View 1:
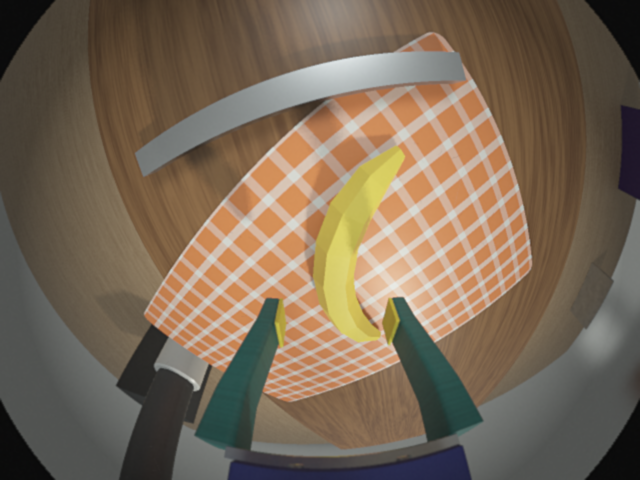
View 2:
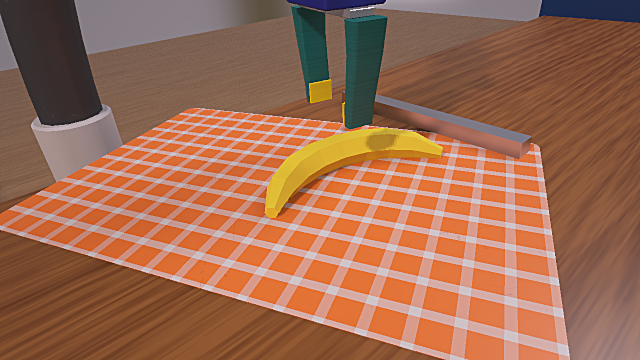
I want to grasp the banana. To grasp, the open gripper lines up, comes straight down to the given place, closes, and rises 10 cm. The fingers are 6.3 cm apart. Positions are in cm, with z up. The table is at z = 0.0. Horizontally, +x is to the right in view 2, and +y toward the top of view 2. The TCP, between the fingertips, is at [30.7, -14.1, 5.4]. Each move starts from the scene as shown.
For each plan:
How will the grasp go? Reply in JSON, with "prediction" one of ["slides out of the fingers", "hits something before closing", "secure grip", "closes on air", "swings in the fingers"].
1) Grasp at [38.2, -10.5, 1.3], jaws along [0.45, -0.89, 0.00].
{"prediction": "hits something before closing"}
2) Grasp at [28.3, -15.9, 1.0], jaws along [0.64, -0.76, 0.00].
{"prediction": "secure grip"}
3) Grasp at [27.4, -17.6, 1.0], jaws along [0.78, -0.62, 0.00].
{"prediction": "secure grip"}
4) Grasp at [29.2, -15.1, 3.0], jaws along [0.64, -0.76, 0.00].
{"prediction": "closes on air"}
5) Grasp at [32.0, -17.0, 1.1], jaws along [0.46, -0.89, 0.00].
{"prediction": "hits something before closing"}
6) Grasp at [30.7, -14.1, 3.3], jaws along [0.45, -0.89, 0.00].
{"prediction": "closes on air"}
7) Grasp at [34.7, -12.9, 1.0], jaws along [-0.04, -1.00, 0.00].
{"prediction": "secure grip"}
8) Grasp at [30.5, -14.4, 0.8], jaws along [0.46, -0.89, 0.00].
{"prediction": "secure grip"}
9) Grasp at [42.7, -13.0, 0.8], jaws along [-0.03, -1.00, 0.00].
{"prediction": "hits something before closing"}
